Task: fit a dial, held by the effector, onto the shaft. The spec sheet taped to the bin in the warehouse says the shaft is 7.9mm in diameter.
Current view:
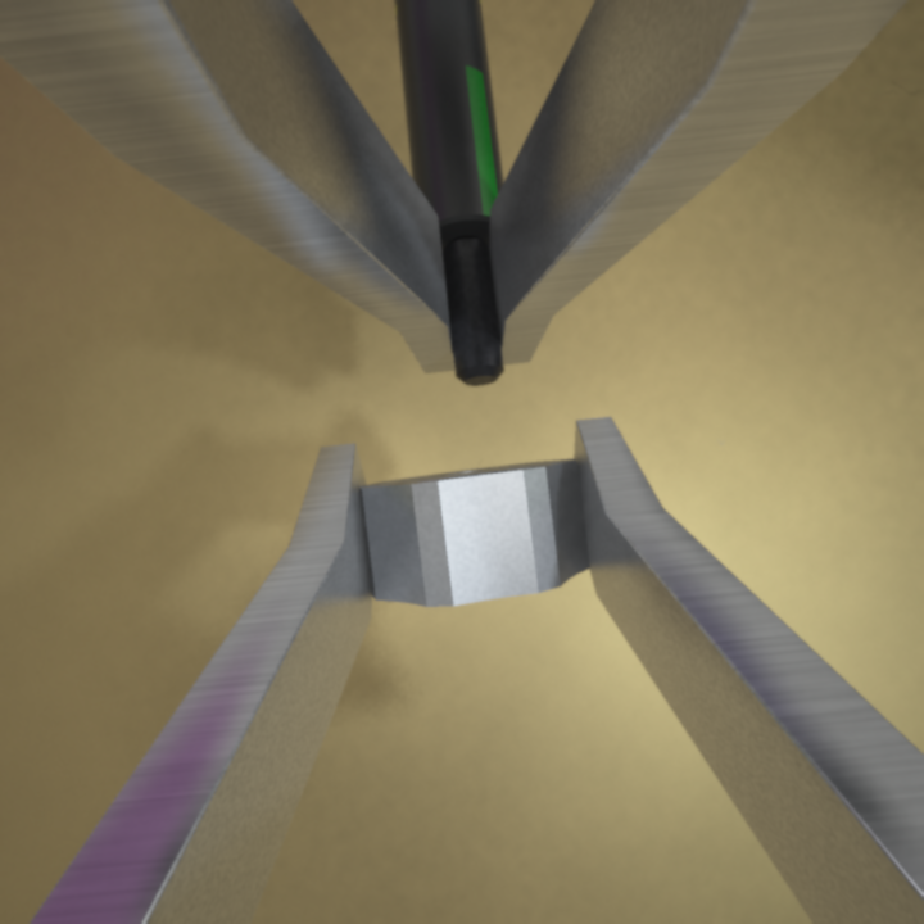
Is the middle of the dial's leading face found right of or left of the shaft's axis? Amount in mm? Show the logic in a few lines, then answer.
Leading end at x=466, y=472, shaft at x=480, y=381
Gap along the axis ≈ 14.3 mm
Pushed straight on, it lands at x=457, y=384
Its miss has a component of 23.7 px left
Scale that way ≈ 6.26 px/mm
Offset = 23.7 / 6.26 = 3.8 mm
Answer: left, 3.8 mm

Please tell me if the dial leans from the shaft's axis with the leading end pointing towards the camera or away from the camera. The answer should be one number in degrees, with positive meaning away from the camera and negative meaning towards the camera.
-9

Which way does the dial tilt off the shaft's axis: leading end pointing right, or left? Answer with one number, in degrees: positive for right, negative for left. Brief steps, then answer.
Leading end at x=466, y=472
10 mm back along its center line: x=474, y=535
If it were straight, that would be at x=473, y=536
The difference has a component of 1.0 px right
At about 6.45 px/mm, that's 1.0 / 6.45 = 0.2 mm
Its back end leans asin(0.2 / 10) = 1° that way, so its leading end points left
Answer: -1

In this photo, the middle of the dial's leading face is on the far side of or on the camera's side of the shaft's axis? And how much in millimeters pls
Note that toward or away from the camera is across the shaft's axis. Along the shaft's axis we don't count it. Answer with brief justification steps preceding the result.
Leading end at x=466, y=472, shaft at x=480, y=381
Gap along the axis ≈ 14.3 mm
Pushed straight on, it lands at x=457, y=384
Its miss has a component of 0.2 px away from the camera
Scale that way ≈ 1.79 px/mm
Offset = 0.2 / 1.79 = 0.1 mm
Answer: far side, 0.1 mm
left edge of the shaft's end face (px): x=464, y=383
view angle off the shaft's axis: 74 degrees
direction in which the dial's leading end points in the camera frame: [-0.13, -0.99, -0.01]
